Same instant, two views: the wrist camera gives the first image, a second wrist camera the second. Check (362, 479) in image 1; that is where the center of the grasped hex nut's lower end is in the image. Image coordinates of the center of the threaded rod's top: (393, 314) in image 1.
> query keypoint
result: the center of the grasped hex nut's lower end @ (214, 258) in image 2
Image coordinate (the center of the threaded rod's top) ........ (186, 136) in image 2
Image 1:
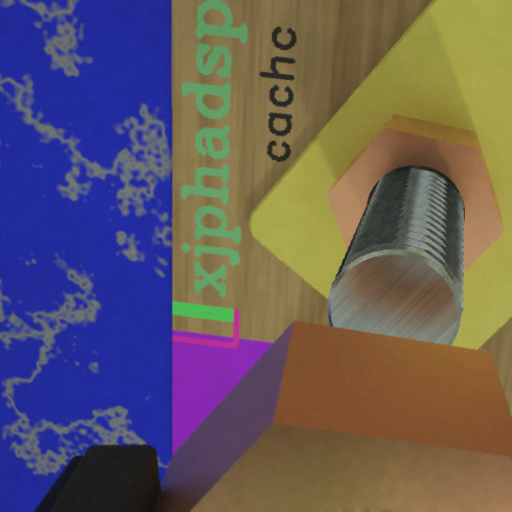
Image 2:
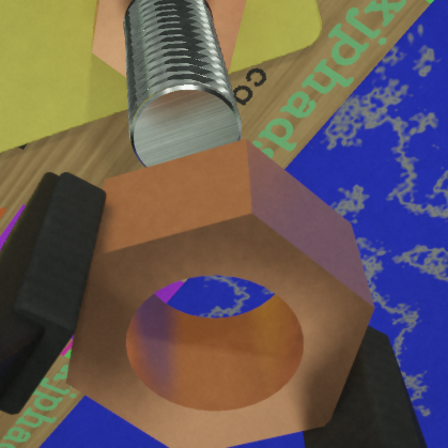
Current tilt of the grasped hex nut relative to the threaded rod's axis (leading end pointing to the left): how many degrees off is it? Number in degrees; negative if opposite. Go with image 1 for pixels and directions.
7
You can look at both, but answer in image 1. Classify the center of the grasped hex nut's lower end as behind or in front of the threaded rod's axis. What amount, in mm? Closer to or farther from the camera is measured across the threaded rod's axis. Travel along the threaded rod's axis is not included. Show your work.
Image 1: leading end at (362, 479), threaded rod at (393, 314)
Image 2: leading end at (214, 258), threaded rod at (186, 136)
Let g be the gap along the axis, d the offset away from image 1's camera, and s the offset to the right in image 1
s ≈ 0.5 mm
In image 1 it looks 19.9 mm out along the axis: 0.43 g + 0.9 d = 19.9
In image 2 it looks 20.0 mm out along the axis: 0.51 g - 0.57 d - 0.64 s = 20.0
Solving: g = 42.1 mm, d = 2.0 mm
Answer: 2.0 mm behind
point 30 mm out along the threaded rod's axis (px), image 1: (373, 408)
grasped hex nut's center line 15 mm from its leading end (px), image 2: (214, 320)
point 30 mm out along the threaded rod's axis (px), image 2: (200, 223)
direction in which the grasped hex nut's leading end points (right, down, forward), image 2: [0.02, -0.48, 0.88]
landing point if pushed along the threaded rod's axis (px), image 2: (191, 127)
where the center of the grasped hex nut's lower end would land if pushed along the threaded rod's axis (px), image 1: (393, 326)
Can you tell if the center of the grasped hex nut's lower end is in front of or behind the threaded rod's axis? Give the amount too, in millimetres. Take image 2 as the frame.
1.8 mm in front
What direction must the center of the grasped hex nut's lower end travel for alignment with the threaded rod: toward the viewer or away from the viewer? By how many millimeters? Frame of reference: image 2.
1.8 mm away
